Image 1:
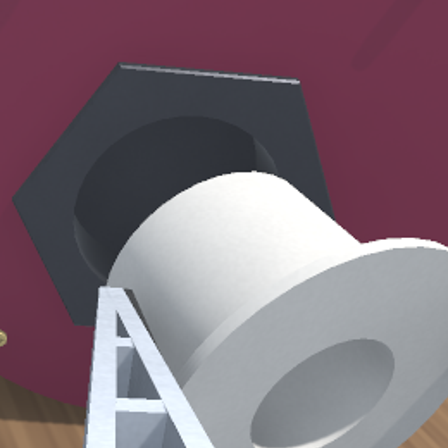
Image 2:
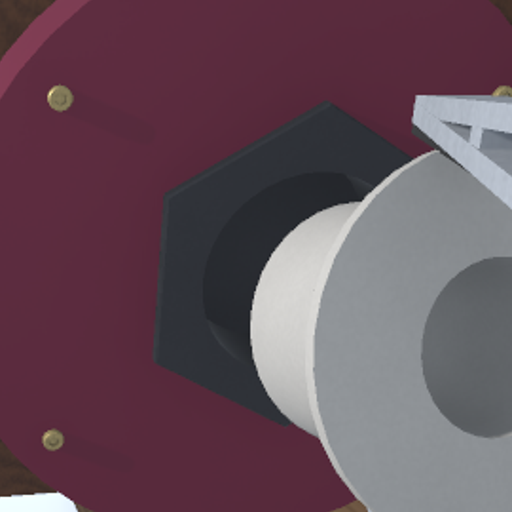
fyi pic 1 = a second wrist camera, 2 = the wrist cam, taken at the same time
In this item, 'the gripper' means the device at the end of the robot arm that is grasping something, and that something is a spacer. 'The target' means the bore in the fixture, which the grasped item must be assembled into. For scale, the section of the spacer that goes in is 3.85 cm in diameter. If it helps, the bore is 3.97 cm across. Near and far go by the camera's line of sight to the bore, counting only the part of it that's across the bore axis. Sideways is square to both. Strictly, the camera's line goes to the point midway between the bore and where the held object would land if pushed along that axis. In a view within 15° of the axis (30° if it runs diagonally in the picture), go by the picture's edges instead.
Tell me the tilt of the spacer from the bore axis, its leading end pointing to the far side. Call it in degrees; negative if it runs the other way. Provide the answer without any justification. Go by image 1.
-14
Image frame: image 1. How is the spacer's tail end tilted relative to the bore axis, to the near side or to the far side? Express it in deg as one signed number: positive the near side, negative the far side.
-14
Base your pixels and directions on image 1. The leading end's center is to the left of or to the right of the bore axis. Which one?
Right
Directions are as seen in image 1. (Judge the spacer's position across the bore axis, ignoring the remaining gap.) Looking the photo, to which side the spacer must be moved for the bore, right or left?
Left
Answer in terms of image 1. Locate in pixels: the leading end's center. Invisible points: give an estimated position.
(208, 273)
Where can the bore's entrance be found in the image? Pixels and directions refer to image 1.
(176, 215)
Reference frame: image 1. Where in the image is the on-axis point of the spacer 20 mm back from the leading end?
(276, 349)
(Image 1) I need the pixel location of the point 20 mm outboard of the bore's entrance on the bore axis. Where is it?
(198, 268)
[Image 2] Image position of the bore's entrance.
(307, 278)
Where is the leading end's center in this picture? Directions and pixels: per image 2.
(361, 323)
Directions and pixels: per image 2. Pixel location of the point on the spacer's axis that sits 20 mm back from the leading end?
(442, 337)
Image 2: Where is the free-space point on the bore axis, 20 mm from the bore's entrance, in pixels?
(357, 324)
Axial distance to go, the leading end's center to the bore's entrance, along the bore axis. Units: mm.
22 mm
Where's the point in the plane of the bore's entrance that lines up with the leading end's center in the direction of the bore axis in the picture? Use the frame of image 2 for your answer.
(305, 272)
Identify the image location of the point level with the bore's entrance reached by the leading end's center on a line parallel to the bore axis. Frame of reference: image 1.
(183, 213)
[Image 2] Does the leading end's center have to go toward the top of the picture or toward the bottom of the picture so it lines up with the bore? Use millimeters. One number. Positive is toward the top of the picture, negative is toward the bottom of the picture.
-1
